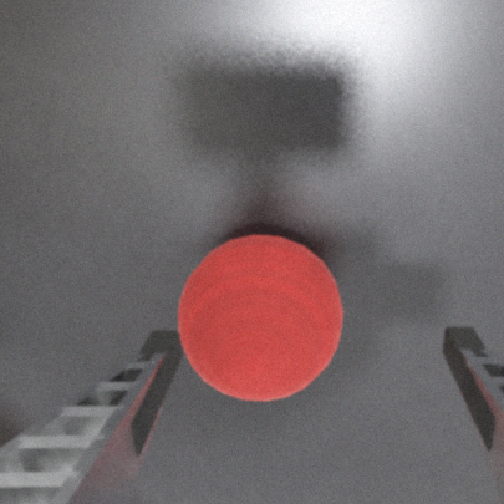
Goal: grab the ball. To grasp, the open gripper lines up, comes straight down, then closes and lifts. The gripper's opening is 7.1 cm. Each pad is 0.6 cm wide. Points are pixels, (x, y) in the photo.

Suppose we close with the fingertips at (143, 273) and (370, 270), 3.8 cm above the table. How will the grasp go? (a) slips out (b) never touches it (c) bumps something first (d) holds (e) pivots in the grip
a
